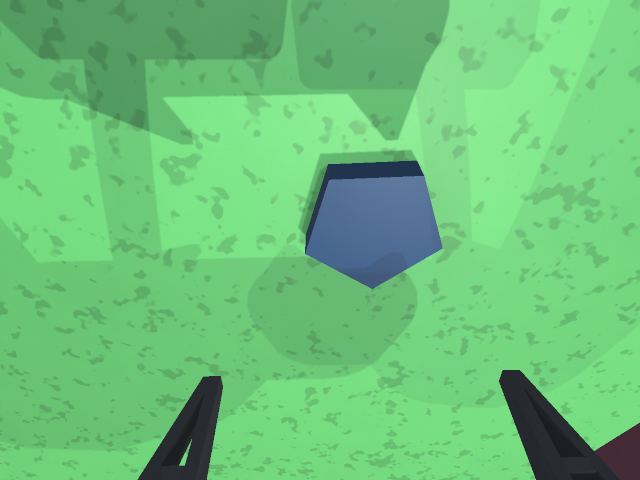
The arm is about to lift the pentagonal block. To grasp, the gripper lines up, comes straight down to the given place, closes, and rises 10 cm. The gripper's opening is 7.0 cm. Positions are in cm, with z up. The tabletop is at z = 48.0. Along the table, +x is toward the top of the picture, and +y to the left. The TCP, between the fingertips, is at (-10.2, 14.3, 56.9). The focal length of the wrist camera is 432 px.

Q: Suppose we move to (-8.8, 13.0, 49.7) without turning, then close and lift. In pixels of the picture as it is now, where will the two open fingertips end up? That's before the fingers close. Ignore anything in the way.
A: (286, 194) and (474, 191)

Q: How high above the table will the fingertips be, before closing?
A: 1.7 cm

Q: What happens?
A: The fingers miss it, and close on air.

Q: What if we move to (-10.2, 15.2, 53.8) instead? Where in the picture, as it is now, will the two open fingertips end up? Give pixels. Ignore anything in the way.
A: (210, 299) and (436, 295)

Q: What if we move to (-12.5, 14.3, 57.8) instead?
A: (226, 468) and (492, 462)

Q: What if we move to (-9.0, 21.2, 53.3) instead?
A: (8, 259) and (239, 254)

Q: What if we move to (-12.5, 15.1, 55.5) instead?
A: (214, 391) and (442, 386)
